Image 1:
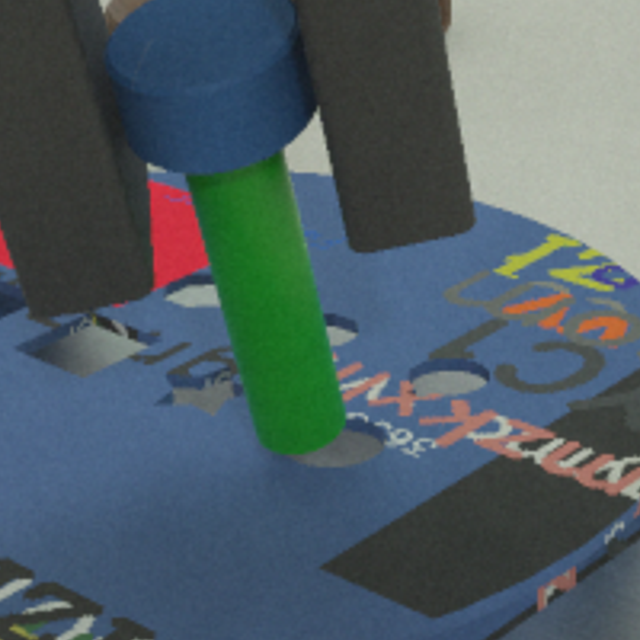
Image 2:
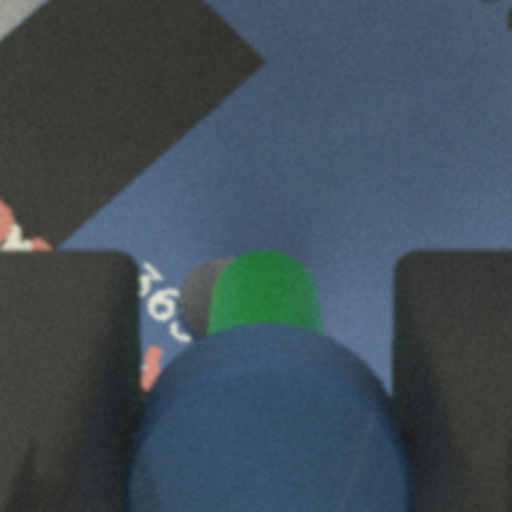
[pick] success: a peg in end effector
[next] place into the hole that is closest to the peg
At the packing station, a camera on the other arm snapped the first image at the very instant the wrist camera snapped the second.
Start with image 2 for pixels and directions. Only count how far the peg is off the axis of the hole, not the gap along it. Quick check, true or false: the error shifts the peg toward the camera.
True

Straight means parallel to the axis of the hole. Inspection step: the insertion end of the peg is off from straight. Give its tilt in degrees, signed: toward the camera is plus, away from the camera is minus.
-17°

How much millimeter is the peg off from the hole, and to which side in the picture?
2.1 mm to the right

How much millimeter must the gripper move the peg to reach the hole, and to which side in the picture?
2.1 mm to the left

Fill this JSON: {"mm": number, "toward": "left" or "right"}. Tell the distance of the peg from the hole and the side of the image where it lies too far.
{"mm": 2.1, "toward": "right"}

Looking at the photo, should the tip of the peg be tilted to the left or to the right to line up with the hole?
To the right.
